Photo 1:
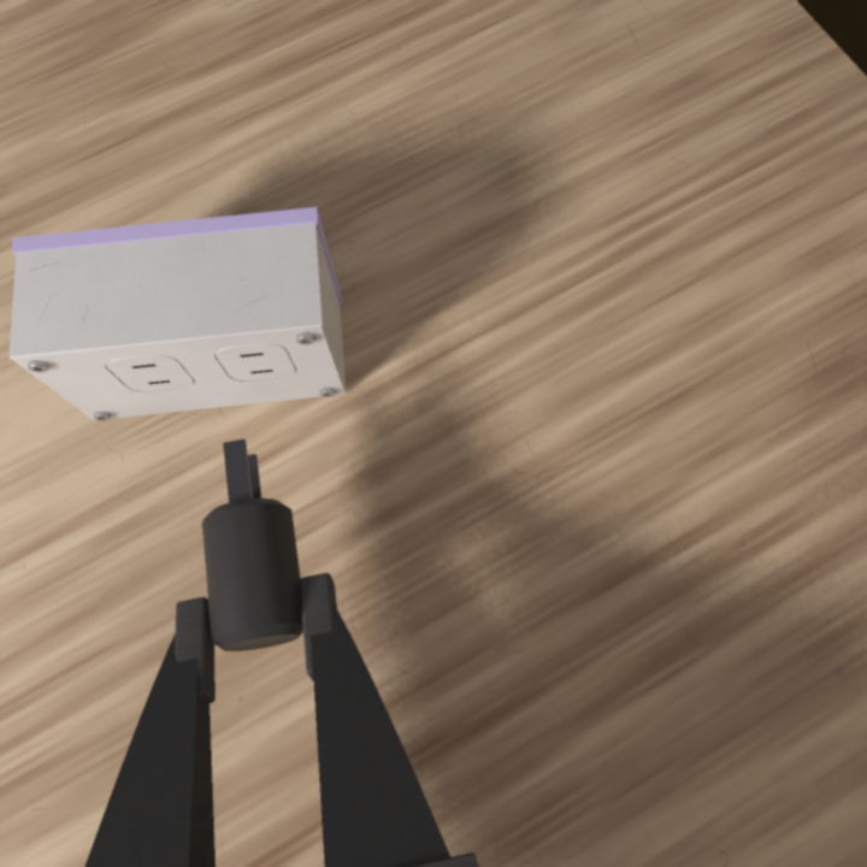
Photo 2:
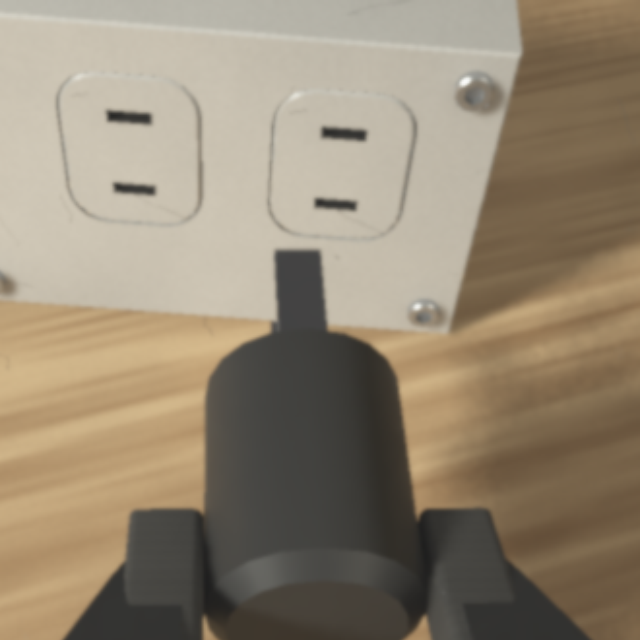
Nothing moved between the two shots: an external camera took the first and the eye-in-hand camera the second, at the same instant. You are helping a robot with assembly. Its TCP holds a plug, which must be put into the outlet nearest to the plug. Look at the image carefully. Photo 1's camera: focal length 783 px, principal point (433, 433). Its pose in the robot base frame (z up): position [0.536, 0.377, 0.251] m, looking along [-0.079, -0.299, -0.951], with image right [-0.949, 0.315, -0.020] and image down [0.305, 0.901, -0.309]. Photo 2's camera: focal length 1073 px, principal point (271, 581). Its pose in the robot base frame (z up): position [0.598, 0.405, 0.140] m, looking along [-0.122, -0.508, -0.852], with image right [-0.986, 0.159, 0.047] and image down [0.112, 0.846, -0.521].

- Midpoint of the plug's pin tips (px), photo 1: (240, 448)
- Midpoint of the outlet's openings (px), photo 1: (257, 363)
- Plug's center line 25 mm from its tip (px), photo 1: (249, 530)
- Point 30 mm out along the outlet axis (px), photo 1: (260, 458)
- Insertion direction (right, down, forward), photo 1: [-0.10, -0.95, 0.31]
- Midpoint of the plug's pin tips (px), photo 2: (294, 288)
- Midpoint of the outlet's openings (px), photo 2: (339, 170)
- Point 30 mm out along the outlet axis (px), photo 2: (334, 311)
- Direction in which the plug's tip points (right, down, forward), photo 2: [-0.03, -0.82, 0.57]
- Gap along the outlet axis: 26.3 mm
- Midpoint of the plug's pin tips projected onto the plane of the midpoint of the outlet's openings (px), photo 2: (302, 167)
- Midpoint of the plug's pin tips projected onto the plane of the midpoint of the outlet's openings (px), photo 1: (238, 365)

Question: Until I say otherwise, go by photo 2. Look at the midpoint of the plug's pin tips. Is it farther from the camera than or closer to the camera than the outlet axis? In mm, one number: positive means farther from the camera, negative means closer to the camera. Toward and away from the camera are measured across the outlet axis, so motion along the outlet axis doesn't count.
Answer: -0.3

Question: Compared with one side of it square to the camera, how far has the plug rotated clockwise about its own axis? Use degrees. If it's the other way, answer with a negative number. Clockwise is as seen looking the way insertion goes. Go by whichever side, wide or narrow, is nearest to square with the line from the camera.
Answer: 6.0

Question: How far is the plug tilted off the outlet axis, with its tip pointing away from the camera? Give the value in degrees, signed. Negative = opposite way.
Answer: 2.9

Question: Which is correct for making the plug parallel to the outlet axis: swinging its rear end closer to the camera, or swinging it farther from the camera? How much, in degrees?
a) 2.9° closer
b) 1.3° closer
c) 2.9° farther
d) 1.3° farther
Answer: c

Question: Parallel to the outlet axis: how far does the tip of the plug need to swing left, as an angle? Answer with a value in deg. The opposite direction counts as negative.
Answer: -5.0

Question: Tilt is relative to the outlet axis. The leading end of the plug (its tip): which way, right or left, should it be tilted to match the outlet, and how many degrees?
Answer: Right, 5.0°

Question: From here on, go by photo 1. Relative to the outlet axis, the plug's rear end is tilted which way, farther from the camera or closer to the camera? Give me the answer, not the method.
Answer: Closer

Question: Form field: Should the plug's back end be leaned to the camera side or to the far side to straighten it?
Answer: The back end should be leaned 4.2° to the far side.

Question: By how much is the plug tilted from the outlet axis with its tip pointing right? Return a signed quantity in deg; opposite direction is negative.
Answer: -4.0

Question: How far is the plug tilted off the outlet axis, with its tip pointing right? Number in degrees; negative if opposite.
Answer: -4.0
